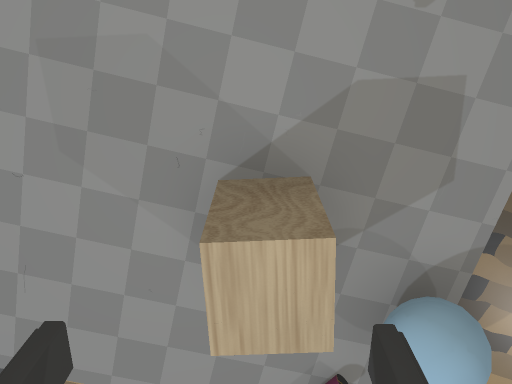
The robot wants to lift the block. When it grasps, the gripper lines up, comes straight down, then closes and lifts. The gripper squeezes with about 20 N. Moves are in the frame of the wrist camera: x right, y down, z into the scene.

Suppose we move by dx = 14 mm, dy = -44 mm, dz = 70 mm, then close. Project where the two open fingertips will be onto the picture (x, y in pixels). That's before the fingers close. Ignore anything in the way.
[171, 191] and [357, 193]

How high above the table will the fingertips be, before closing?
69 mm

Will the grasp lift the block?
No

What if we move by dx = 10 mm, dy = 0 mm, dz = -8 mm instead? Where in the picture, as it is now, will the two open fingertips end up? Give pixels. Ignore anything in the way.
[93, 356] and [415, 359]
